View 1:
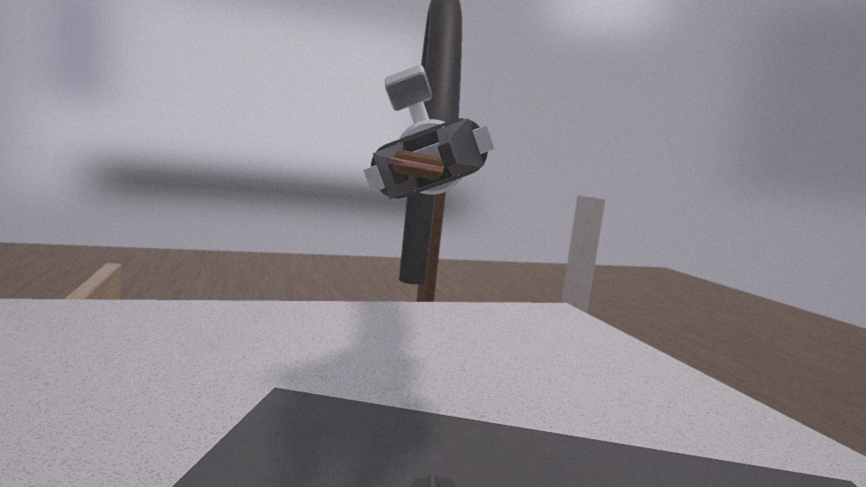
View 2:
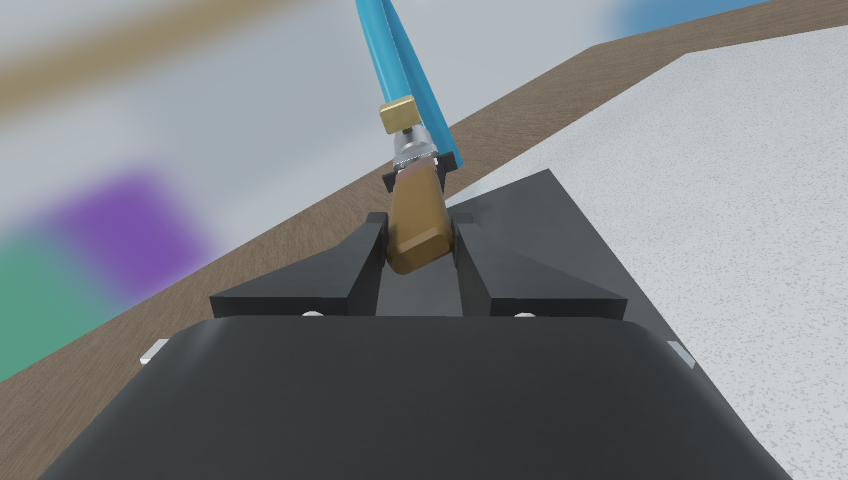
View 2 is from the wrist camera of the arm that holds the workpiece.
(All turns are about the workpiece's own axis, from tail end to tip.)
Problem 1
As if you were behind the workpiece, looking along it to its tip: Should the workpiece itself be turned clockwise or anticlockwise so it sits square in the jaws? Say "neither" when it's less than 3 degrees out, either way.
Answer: Clockwise
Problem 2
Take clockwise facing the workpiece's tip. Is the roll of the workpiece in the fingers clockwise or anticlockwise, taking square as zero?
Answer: Clockwise
